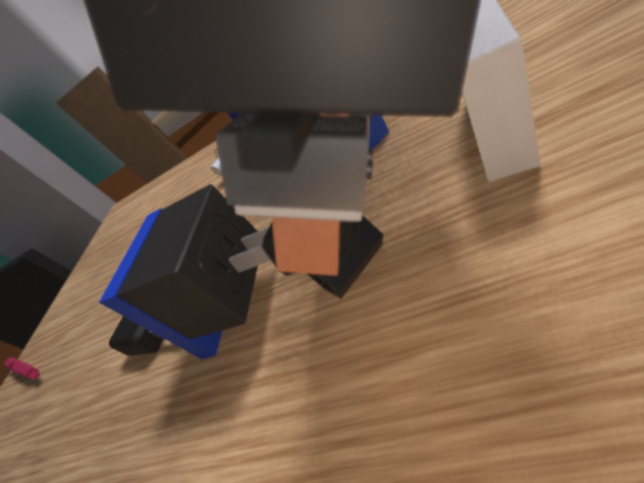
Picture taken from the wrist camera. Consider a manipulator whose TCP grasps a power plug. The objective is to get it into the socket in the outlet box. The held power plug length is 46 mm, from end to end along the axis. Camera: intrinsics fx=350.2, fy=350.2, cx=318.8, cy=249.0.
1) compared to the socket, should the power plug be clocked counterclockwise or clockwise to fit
counterclockwise
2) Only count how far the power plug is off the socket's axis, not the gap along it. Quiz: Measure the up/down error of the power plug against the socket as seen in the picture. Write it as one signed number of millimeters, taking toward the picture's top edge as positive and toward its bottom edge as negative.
-3 mm
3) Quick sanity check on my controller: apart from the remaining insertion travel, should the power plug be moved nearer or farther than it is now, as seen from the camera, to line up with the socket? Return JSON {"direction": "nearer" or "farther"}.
{"direction": "farther"}
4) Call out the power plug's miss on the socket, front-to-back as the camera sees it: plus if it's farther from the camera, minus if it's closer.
-3 mm
